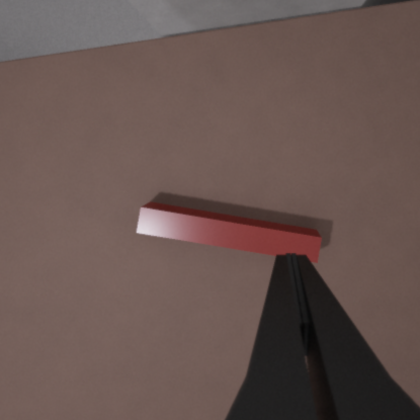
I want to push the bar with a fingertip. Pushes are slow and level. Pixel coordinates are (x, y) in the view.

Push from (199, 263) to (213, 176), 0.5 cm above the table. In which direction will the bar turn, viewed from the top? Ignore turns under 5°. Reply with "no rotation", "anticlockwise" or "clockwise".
clockwise

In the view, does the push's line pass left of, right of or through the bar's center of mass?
Left of it
